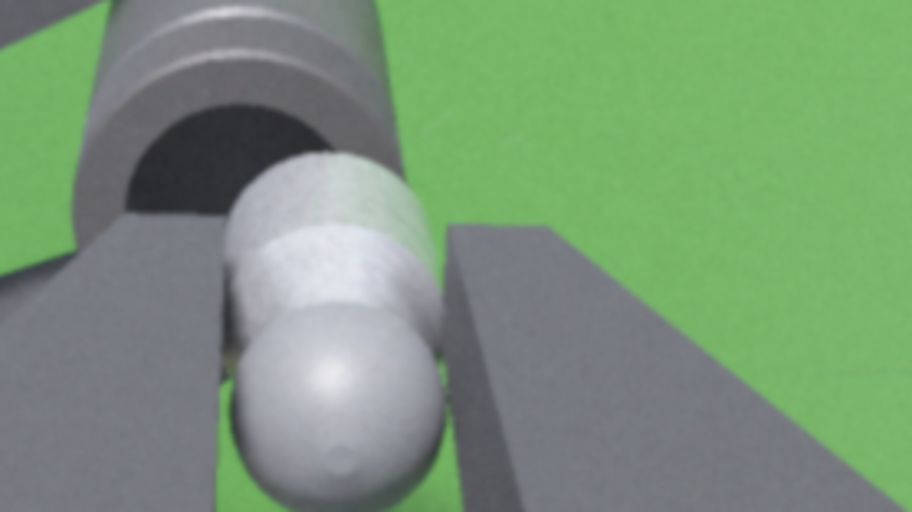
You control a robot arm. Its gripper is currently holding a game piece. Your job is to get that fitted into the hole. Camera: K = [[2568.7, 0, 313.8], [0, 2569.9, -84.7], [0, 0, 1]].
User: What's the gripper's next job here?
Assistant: Move the game piece 5.8 mm left. Then push it straight in.
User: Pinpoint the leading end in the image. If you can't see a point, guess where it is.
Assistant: (327, 250)
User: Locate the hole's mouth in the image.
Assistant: (240, 213)
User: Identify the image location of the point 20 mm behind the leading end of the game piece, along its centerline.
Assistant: (335, 377)
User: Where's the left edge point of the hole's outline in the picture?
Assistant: (124, 216)
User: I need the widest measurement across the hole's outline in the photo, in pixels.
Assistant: 231 px
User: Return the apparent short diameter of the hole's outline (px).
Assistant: 216 px
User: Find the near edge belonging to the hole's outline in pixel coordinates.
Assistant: (236, 103)
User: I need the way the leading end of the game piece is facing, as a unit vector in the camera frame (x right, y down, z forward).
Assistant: [-0.02, -0.25, 0.97]
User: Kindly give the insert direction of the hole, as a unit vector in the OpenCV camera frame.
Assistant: [-0.02, -0.25, 0.97]
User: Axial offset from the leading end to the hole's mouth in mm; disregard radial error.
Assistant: 5.9 mm
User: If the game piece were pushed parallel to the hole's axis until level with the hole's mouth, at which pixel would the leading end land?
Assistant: (325, 218)
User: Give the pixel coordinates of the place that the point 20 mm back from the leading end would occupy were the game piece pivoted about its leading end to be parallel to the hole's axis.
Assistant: (336, 377)
